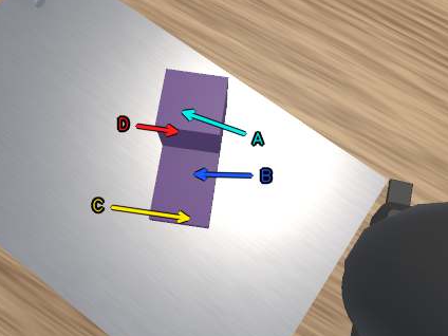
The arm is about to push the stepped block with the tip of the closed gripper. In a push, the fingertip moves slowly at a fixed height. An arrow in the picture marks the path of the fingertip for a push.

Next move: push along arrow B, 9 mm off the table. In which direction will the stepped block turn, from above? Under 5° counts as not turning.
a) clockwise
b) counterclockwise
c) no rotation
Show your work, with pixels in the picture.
The push goes from (250, 175) to (196, 174).
In the picture, it goes mostly left.
The center of mass is at (192, 128). Projected to the push's height, it's at (193, 135).
The push's line passes below the center of mass.
Pushing left, below the center of mass, turns it clockwise.
Answer: a
